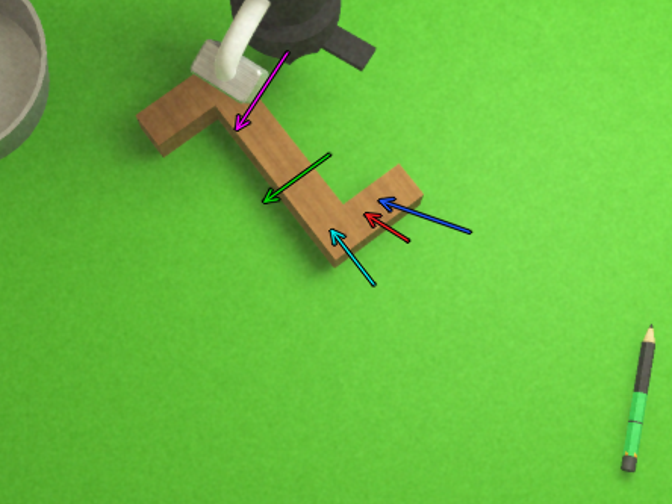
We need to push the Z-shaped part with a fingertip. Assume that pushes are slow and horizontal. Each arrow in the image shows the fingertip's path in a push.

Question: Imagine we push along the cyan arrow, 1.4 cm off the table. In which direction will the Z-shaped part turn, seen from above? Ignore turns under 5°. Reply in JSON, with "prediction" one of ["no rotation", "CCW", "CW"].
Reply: {"prediction": "no rotation"}

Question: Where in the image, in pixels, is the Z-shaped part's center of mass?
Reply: (278, 160)

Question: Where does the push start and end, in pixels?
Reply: From (373, 284) to (331, 230)
